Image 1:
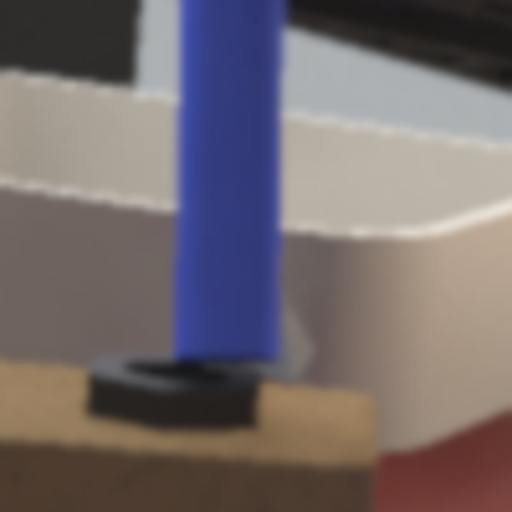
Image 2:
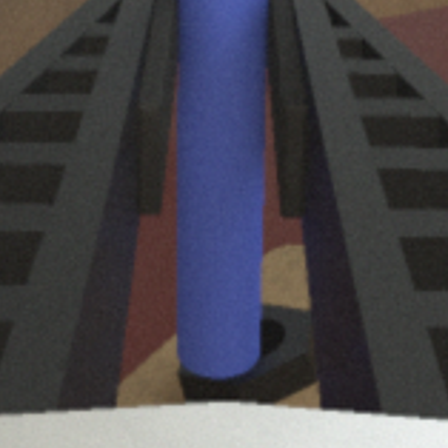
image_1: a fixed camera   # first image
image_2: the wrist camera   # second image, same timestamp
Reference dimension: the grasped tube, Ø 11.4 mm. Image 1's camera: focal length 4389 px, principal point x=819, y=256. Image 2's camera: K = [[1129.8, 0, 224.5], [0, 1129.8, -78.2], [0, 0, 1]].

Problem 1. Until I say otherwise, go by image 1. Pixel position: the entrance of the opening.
x=176, y=370

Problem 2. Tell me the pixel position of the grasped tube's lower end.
x=226, y=359

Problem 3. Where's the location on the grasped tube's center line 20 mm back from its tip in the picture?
x=229, y=178

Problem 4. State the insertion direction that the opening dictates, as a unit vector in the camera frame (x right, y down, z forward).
[-0.10, 0.98, 0.15]

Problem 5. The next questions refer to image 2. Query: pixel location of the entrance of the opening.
x=246, y=341

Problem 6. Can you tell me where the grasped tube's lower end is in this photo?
x=218, y=350

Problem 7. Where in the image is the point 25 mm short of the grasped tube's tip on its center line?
x=220, y=187

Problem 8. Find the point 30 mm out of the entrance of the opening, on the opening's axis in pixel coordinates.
x=191, y=145

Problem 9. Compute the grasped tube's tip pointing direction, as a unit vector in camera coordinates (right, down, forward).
[-0.01, 0.96, 0.27]

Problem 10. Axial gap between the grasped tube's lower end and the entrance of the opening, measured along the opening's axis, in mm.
1.8 mm

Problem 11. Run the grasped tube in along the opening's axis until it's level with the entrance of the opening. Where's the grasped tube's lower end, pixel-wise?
x=221, y=362

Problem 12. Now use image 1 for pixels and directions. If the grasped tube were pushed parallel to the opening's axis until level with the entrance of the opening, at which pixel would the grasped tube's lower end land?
x=224, y=375

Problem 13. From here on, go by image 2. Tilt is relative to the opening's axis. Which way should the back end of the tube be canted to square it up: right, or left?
It should be canted left.

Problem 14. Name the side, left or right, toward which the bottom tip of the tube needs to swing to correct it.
right

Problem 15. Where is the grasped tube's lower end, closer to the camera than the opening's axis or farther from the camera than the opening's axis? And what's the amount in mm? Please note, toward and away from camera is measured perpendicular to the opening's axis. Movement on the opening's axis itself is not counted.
3.4 mm closer

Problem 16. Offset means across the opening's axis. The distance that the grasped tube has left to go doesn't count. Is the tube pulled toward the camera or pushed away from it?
pulled

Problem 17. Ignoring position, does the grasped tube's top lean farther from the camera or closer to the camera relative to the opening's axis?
Closer

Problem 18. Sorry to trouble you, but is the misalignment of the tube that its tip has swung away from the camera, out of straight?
Yes

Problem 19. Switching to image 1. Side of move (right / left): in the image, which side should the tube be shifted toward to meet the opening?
Left

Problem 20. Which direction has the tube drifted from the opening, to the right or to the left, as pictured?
It has drifted to the right.
